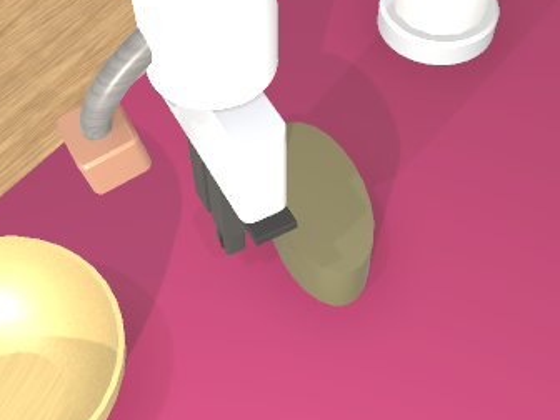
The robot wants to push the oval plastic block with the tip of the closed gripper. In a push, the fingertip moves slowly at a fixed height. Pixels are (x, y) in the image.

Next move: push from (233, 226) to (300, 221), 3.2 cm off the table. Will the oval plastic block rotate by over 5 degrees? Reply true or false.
true
